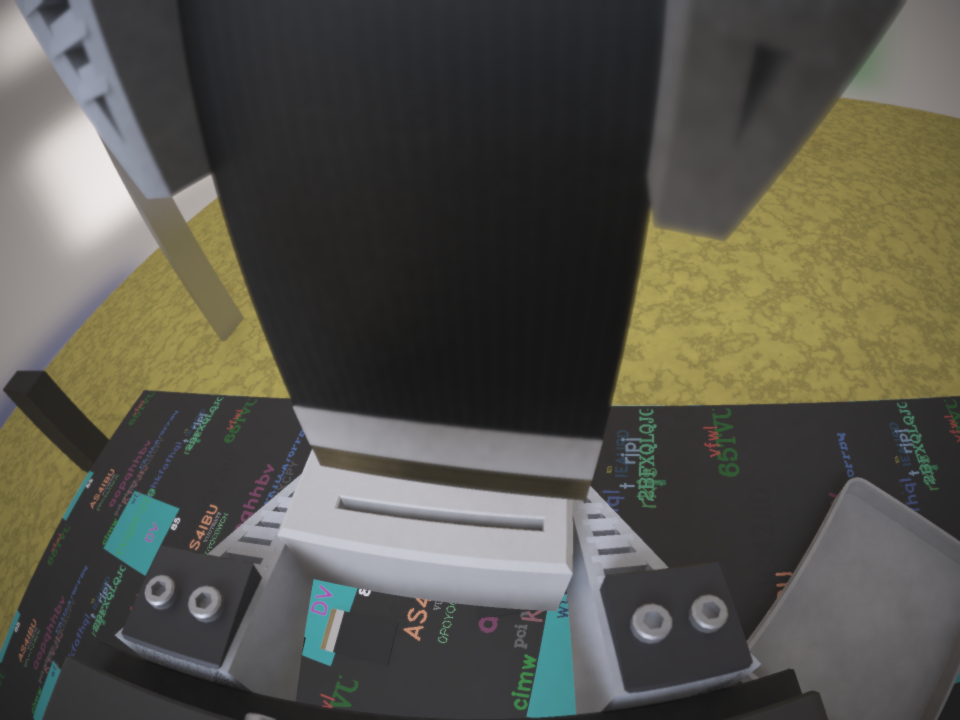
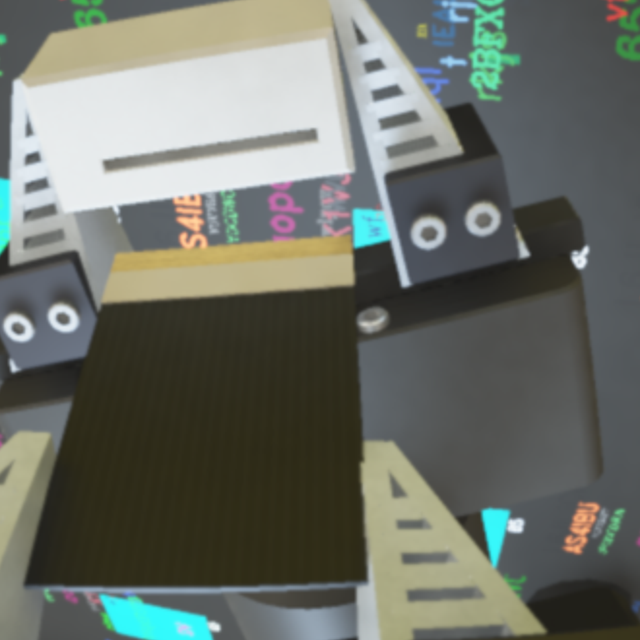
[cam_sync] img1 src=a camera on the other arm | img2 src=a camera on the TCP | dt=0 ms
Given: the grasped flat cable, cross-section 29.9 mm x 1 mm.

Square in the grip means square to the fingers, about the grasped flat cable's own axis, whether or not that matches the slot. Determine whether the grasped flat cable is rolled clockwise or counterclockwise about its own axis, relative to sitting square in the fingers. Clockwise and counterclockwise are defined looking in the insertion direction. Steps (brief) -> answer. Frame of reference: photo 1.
Across its tip, its midline runs from (324, 462) to (583, 496)
Square in the fingers, that would run from (330, 450) to (581, 511)
So it's rolled about 7° counterclockwise
Final answer: counterclockwise

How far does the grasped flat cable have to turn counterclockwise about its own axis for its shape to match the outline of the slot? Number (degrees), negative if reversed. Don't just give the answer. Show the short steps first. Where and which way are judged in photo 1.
Across its tip, its midline runs from (324, 462) to (583, 496)
Matched to the slot, that would run from (322, 467) to (583, 490)
So it's rolled about 3° clockwise
Final answer: 3

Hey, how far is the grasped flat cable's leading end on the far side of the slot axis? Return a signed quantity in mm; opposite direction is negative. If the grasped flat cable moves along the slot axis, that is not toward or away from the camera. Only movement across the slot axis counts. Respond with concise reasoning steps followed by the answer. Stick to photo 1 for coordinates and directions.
Photo 1: tip at (446, 482), slot at (437, 515)
Photo 2: tip at (231, 248), slot at (208, 150)
Let g be the gap along the axis, d the offset away from photo 1's camera, and s the offset to the right in photo 1
s ≈ 1.8 mm
In photo 1 it looks 3.4 mm out along the axis: 0.5 g + 0.87 d - 0.02 s = 3.4
In photo 2 it looks 11.4 mm out along the axis: 0.49 g - 0.69 d - 0.54 s = 11.4
Solving: g = 17.0 mm, d = -5.8 mm
Final answer: -5.8
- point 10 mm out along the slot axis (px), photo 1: (430, 477)
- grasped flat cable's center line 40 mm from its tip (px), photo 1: (393, 59)
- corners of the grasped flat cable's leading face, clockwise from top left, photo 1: (325, 459), (583, 492), (583, 500), (322, 466)
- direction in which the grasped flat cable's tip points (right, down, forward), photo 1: [0.03, 0.75, 0.66]
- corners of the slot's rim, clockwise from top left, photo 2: (101, 160), (316, 128), (318, 140), (104, 172)
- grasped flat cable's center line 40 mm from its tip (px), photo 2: (199, 501)
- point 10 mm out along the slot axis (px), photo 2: (201, 187)
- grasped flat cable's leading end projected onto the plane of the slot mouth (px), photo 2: (239, 178)
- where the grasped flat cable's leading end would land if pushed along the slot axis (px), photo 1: (456, 548)
